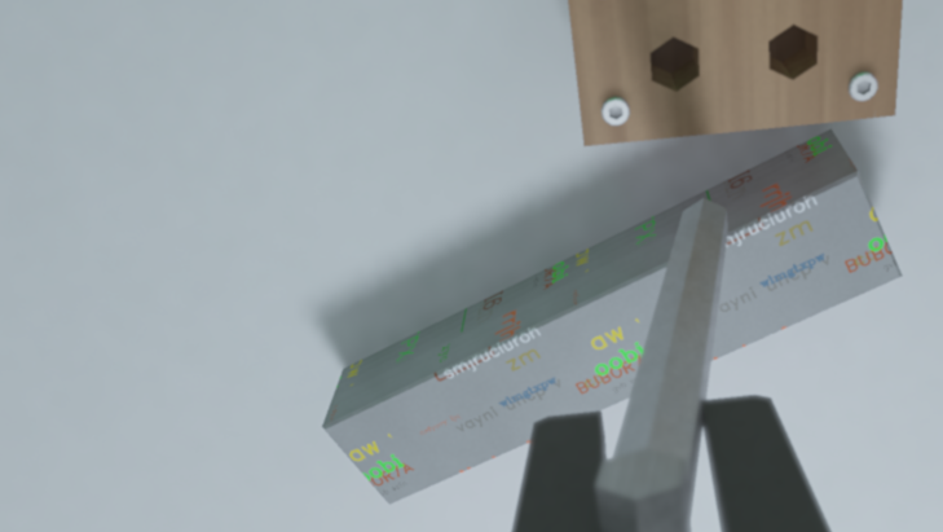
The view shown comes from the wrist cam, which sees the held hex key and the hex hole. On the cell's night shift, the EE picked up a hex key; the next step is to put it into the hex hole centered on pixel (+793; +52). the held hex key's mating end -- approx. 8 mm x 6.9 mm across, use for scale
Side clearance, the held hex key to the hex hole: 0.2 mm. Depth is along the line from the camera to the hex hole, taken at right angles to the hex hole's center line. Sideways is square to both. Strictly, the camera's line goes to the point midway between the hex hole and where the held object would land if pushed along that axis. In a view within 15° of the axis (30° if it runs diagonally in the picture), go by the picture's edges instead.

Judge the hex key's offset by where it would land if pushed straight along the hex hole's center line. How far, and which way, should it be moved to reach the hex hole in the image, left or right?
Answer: 22.1 mm right
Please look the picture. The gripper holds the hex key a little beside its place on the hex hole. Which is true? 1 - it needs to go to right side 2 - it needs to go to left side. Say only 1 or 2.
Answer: 1
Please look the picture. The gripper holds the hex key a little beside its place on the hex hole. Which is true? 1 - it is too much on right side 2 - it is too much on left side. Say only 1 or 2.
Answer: 2
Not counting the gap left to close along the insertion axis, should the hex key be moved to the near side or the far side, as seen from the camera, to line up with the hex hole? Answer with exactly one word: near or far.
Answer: near
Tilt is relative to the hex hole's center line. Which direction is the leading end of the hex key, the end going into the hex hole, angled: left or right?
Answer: right
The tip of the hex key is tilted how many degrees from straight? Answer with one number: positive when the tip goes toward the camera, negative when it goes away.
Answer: -12°
